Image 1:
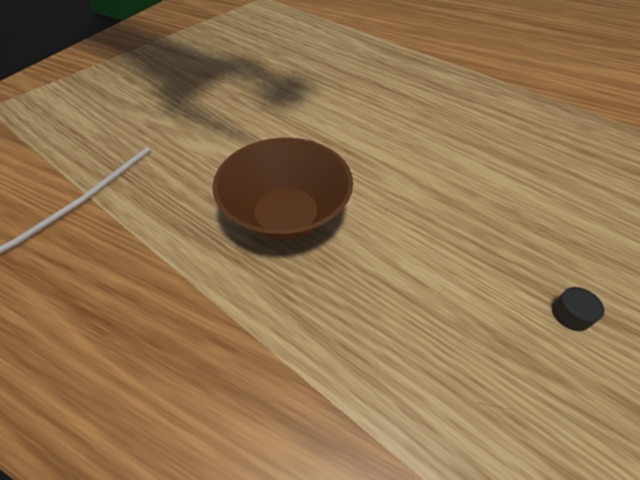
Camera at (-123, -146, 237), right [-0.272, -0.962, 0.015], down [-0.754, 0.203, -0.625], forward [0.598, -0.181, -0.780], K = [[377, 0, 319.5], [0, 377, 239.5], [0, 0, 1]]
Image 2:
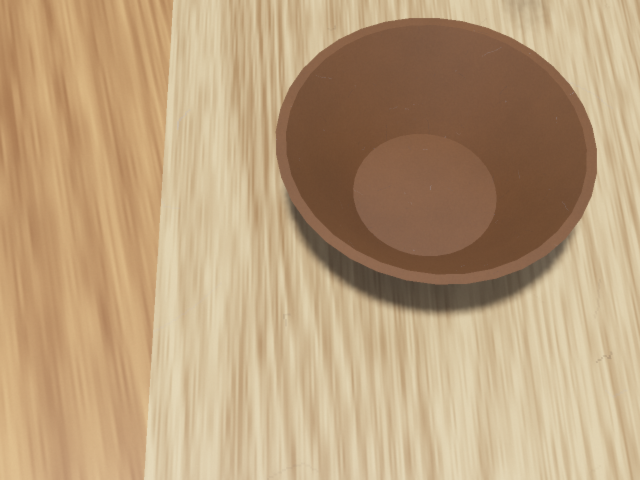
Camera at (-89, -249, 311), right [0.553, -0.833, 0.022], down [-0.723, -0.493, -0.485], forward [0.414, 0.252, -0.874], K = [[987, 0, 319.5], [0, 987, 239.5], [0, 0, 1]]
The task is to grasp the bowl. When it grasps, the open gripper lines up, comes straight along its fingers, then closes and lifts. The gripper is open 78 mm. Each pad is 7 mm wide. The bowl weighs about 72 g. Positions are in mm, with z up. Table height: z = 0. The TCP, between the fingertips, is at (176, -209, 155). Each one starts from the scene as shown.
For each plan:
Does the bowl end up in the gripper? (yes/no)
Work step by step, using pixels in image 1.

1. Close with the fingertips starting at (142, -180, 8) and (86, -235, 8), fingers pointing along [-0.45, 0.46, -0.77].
Open fingertips: (273, 169) and (349, 201)
Their height above the table: 8 mm
Way in: clear.
The fingers overlap it by 36 mm from their tips.
They meet a corner or a slope.
That's too steep for friction to hold.
Answer: no

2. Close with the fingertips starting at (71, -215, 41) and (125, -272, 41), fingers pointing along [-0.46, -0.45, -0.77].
Open fingertips: (334, 188) and (378, 134)
Their height above the table: 41 mm
Way in: clear.
Between the pads: nothing. They close 2 mm short of it.
Answer: no
